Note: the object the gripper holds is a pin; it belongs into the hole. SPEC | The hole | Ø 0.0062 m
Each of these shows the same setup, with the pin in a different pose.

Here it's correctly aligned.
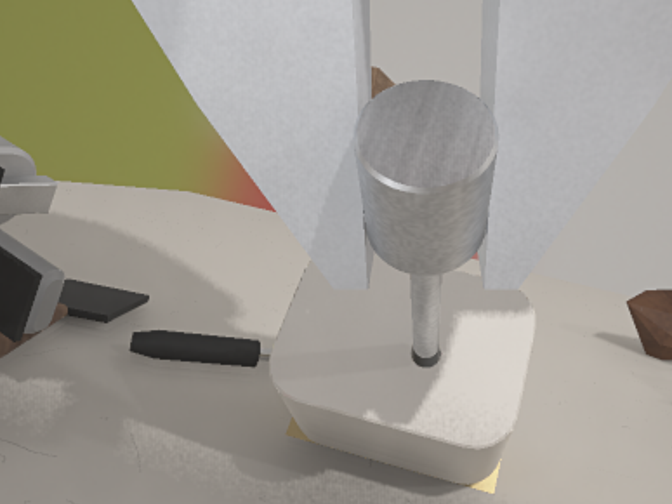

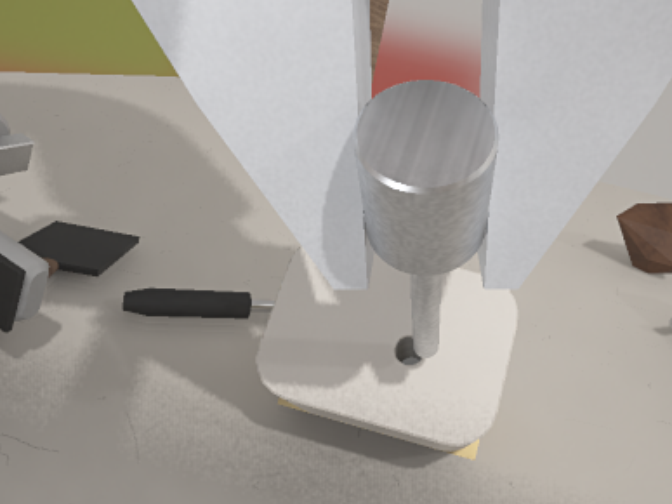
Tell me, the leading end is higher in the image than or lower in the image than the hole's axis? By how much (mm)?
Lower, 0.3 mm
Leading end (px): (425, 345)
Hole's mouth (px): (409, 350)
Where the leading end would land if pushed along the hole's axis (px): (425, 351)
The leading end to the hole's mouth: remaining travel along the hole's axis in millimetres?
Hard to tell from nearly end-on: probably 0 to 12 mm. A look from the side would help.

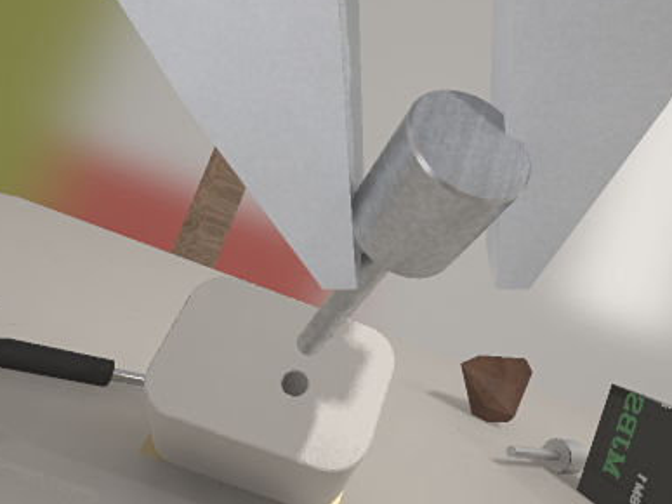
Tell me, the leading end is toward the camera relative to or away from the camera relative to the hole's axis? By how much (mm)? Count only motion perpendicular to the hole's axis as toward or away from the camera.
Toward, 2.7 mm
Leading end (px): (309, 343)
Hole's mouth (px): (295, 382)
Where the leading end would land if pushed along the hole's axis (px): (294, 394)
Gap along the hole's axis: 26.9 mm

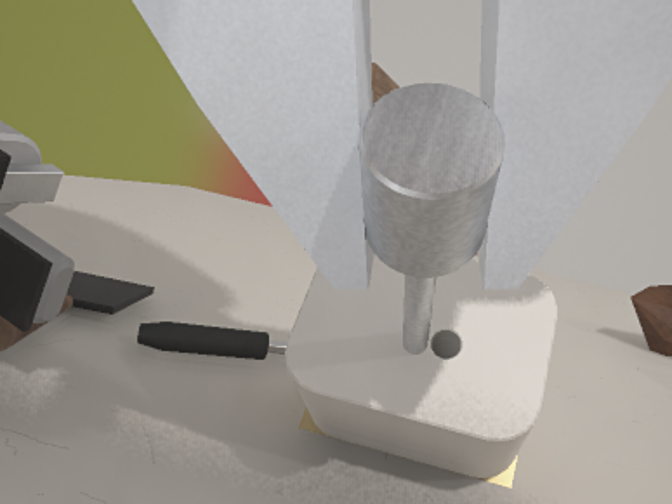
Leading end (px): (415, 342)
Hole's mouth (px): (446, 343)
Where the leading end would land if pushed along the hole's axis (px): (415, 342)
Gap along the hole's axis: 0.2 mm

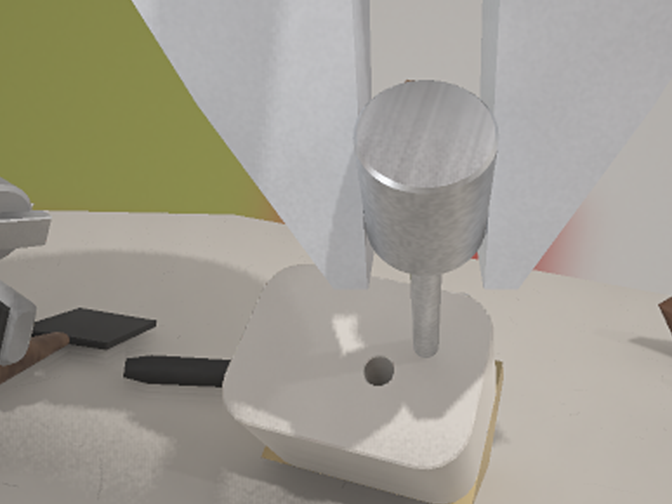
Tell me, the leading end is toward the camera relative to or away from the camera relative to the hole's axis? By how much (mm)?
Away, 0.8 mm
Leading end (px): (425, 345)
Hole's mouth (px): (378, 370)
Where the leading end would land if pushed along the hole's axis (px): (426, 348)
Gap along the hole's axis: 1.5 mm

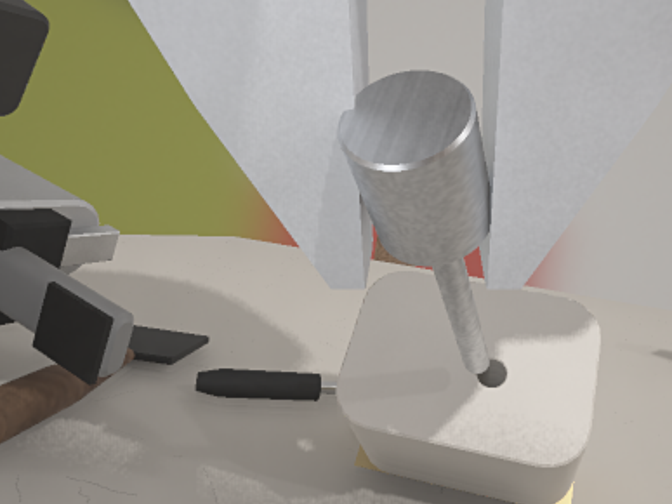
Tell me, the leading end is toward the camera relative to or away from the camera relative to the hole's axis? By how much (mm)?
Toward, 0.1 mm
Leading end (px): (476, 361)
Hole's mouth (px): (491, 372)
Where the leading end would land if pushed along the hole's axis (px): (477, 373)
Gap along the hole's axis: 6.2 mm

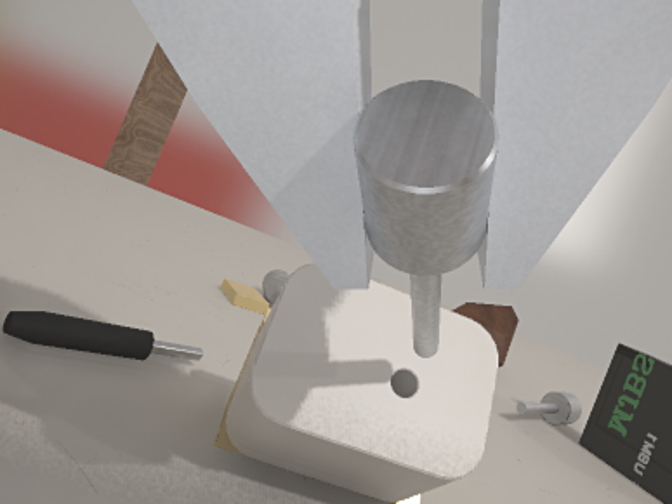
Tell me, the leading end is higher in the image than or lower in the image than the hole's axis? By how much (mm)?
Higher, 4.1 mm
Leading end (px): (425, 345)
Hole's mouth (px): (404, 383)
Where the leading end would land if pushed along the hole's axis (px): (404, 364)
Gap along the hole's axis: 12.6 mm

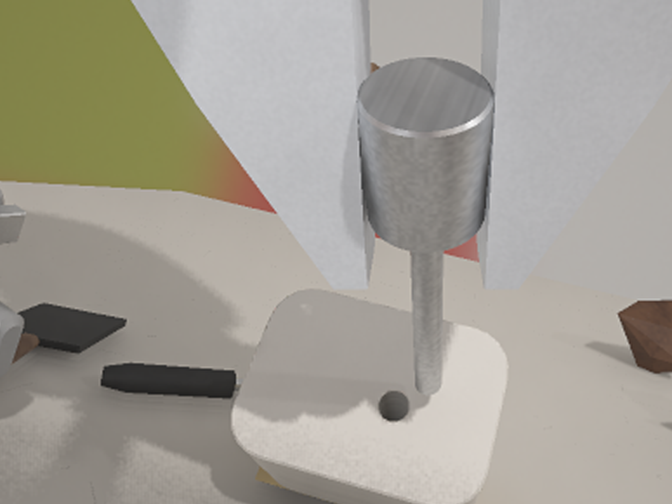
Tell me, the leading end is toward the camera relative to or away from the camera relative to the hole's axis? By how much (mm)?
Away, 2.2 mm
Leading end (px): (428, 383)
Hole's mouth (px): (393, 405)
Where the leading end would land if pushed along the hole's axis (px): (428, 392)
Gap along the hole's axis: 5.8 mm
